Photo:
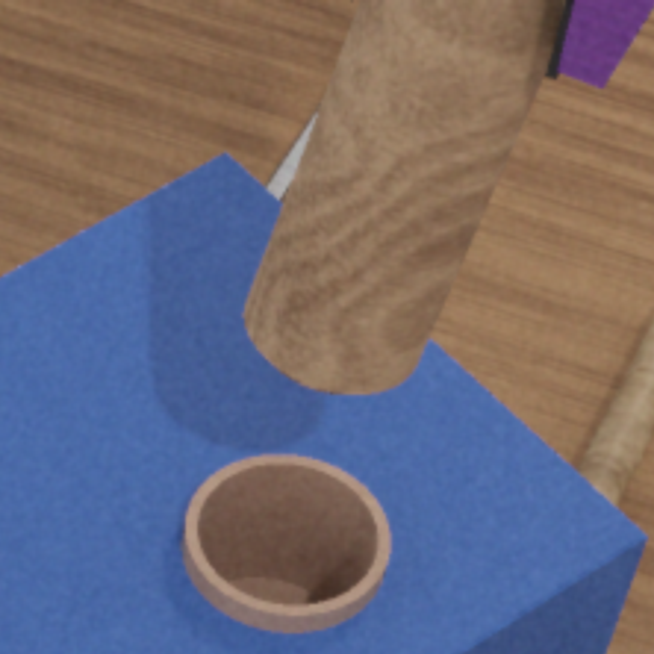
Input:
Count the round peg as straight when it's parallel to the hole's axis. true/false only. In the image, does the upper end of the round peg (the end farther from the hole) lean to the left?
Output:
false
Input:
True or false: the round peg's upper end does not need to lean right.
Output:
true
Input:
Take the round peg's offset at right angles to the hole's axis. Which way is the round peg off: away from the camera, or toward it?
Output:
away
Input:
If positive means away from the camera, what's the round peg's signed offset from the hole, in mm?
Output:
+5.6 mm
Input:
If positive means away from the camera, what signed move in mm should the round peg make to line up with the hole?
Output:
-5.6 mm
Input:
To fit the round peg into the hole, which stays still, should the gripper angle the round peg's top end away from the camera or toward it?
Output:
Angle the top end 8.6 degrees toward the camera.
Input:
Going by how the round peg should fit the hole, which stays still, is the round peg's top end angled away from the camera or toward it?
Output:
The top end is angled 8.6 degrees away from the camera.
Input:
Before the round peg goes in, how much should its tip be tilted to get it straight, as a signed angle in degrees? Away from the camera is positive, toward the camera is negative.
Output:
+8.6°
